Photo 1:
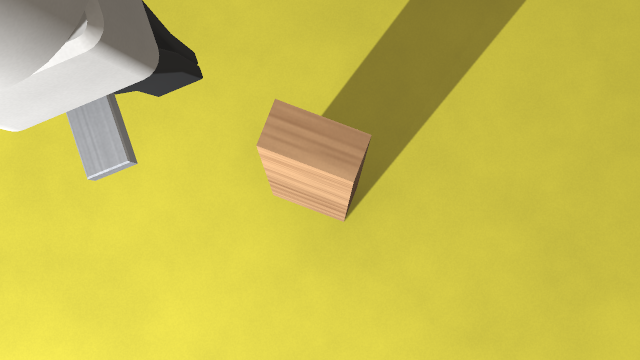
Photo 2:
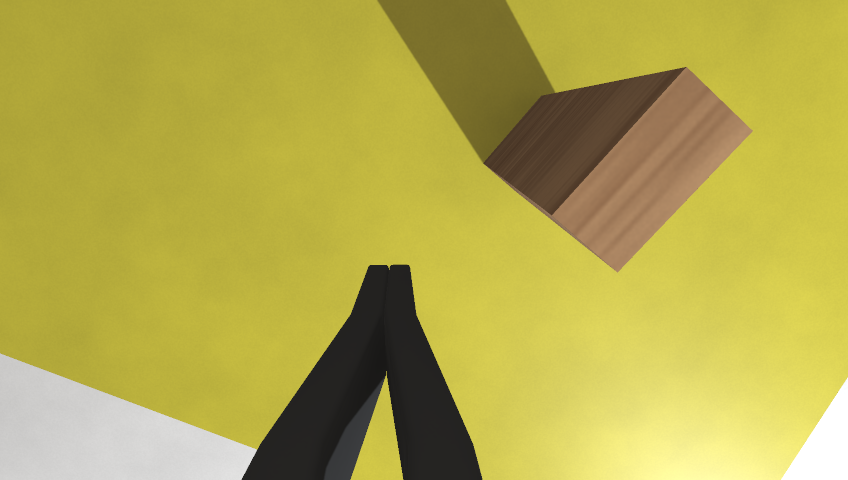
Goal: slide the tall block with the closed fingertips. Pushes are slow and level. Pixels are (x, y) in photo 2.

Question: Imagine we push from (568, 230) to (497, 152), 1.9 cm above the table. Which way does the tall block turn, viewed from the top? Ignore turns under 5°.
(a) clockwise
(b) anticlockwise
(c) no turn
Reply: a
